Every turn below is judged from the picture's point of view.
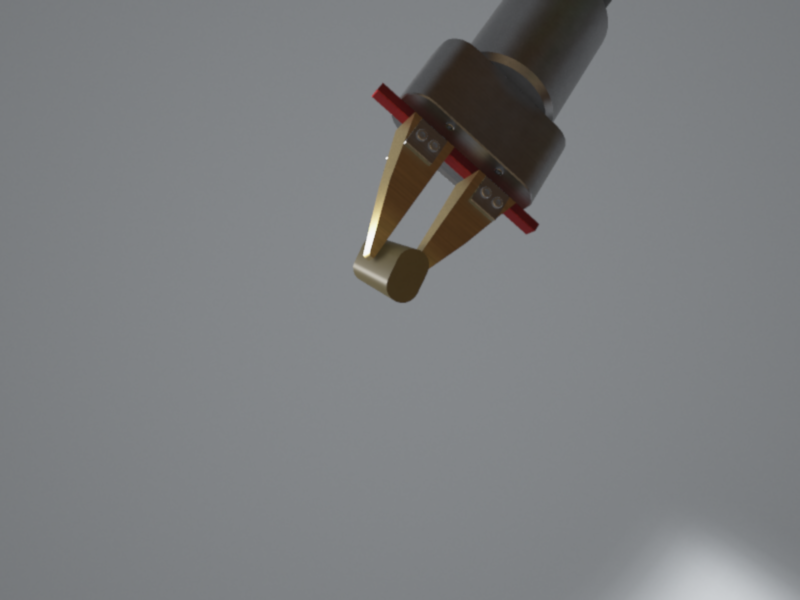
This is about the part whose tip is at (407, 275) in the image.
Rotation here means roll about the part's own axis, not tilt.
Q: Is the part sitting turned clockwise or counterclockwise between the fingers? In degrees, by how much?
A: Counterclockwise, 13°
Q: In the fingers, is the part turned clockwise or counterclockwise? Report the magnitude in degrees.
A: Counterclockwise, 13°
